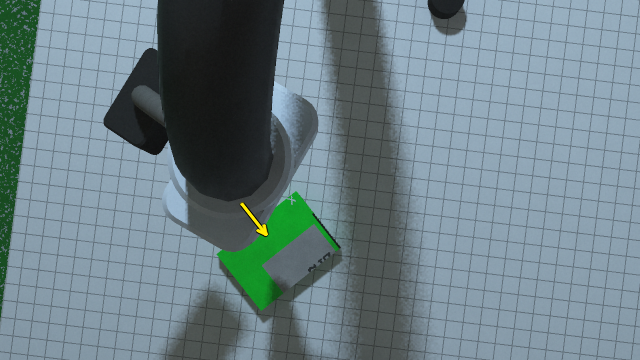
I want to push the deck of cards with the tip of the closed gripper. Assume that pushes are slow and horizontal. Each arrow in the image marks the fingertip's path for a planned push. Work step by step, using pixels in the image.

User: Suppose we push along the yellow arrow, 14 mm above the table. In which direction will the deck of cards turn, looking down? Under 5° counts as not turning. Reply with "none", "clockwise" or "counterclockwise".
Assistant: Center of mass: (279, 250)
Path: (242, 204) to (265, 234)
The line of the push goes through the center of mass.
That leaves almost no lever to turn it.
Answer: none
